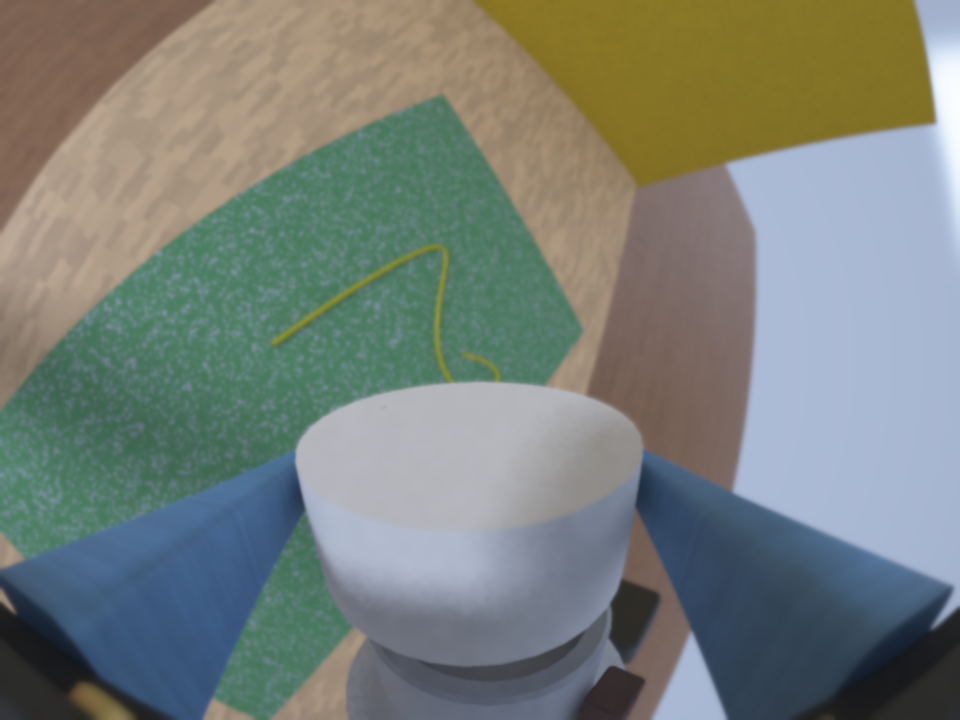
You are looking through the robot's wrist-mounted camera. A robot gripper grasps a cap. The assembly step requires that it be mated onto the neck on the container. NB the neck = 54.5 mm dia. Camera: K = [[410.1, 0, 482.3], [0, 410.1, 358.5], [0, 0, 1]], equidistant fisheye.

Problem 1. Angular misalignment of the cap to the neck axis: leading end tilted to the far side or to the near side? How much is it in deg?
Far side, 1°
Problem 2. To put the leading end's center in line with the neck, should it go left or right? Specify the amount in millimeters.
Right, 3.2 mm
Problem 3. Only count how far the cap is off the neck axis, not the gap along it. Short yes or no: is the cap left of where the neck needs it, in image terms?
Yes
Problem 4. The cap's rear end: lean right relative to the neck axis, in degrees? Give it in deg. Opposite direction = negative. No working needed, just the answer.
-1
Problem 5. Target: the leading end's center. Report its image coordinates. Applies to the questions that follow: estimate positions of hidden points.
(473,547)
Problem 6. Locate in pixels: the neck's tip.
(488,600)
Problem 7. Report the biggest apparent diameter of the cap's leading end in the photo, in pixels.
295 px
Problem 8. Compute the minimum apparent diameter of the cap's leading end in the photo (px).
188 px
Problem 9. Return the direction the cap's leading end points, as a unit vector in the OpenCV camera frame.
[0.02, 0.98, 0.22]
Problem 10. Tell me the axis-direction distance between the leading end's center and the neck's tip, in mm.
15.8 mm
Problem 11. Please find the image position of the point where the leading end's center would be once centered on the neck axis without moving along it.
(489,547)
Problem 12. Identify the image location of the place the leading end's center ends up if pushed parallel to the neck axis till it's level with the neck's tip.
(474,600)
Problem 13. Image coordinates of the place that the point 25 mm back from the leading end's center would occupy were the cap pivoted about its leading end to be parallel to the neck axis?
(471,434)
